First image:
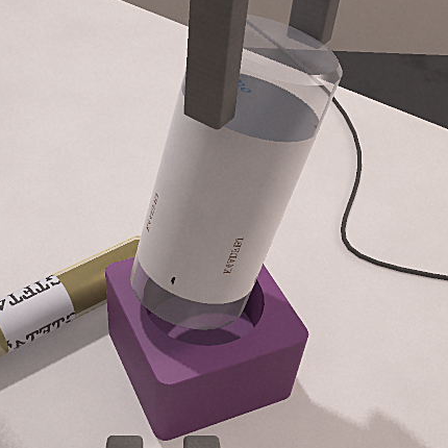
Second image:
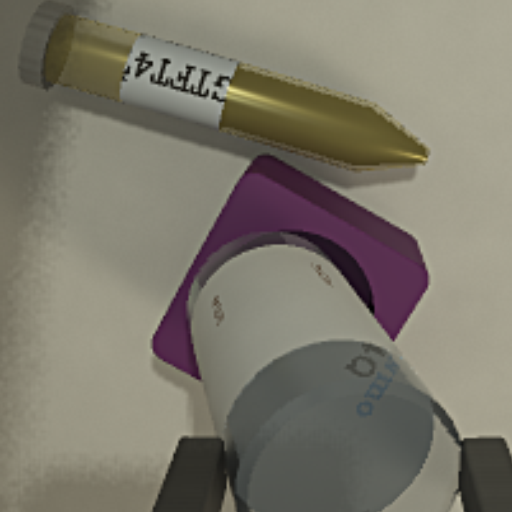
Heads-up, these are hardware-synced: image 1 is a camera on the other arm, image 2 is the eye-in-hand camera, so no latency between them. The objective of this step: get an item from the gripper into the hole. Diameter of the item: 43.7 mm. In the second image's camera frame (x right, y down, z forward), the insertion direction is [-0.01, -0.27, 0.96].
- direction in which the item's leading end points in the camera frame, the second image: [-0.26, -0.33, 0.91]
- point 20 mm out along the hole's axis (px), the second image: [287, 333]
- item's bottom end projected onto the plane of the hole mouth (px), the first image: [186, 303]
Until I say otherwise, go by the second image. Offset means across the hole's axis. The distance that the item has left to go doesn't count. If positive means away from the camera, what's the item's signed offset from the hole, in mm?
-2 mm
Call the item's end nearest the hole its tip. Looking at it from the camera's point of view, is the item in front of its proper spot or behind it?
front
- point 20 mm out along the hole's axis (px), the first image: [207, 260]
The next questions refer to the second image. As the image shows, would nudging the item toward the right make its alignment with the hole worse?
No
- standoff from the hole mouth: 7 mm
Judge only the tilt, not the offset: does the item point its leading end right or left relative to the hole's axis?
left
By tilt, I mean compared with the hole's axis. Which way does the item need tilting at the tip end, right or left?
Right
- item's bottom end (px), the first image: [186, 292]
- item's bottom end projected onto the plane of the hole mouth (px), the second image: [267, 299]
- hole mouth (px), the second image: [292, 310]
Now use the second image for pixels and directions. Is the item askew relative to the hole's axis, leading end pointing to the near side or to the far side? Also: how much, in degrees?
near side, 1°
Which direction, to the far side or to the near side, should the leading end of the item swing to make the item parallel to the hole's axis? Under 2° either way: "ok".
ok
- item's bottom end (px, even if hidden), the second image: [265, 305]
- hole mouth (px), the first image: [203, 297]
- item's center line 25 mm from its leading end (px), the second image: [282, 341]
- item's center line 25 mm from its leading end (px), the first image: [205, 238]
